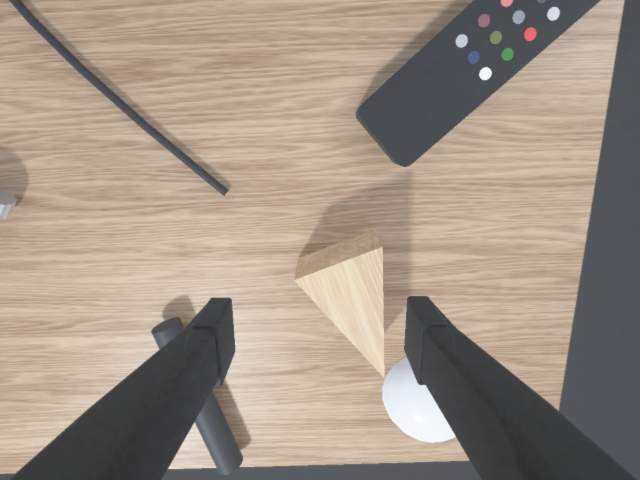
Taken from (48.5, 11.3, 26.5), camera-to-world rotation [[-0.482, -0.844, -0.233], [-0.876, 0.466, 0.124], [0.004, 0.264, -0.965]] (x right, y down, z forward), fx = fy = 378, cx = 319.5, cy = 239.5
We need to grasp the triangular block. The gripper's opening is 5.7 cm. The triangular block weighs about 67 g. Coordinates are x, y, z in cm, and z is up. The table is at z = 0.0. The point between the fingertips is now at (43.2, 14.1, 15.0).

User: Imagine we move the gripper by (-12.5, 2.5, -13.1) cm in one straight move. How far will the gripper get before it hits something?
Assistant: About 17.1 cm

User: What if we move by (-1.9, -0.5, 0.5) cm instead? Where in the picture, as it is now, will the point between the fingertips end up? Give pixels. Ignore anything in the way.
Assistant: (361, 370)

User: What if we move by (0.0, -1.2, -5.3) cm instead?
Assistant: (342, 258)

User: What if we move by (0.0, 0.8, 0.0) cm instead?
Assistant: (300, 334)

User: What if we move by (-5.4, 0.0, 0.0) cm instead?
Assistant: (390, 441)

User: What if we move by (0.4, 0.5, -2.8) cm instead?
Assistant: (305, 289)

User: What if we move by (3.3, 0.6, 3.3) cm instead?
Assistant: (229, 292)

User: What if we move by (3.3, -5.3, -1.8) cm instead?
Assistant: (409, 153)

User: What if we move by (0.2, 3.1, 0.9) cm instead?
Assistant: (230, 377)
